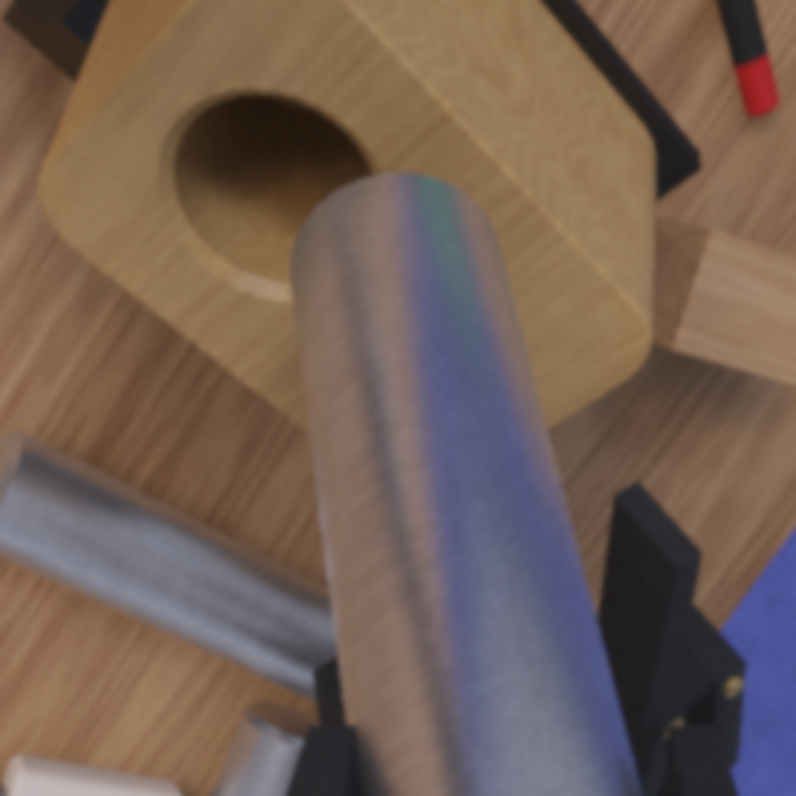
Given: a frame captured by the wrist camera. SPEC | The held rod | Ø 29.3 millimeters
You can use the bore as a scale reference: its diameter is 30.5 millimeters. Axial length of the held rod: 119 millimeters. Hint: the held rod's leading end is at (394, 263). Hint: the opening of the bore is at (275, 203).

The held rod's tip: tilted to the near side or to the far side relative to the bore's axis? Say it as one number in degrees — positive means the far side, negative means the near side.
+4.3

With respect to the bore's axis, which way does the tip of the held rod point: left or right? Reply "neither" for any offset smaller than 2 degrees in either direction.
Left

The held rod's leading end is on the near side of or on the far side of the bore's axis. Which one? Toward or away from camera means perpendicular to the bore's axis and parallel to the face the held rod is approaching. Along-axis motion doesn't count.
Near side

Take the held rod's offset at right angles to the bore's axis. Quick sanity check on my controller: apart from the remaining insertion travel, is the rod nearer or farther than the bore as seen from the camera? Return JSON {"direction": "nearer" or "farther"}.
{"direction": "nearer"}

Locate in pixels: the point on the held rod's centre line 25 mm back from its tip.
(417, 385)

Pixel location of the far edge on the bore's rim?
(261, 286)

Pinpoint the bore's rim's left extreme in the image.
(171, 171)

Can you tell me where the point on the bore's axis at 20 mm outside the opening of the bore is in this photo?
(252, 291)

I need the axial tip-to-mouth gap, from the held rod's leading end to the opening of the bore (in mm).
17.5

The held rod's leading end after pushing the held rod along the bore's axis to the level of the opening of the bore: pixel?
(407, 185)

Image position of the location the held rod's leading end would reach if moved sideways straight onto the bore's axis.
(255, 280)
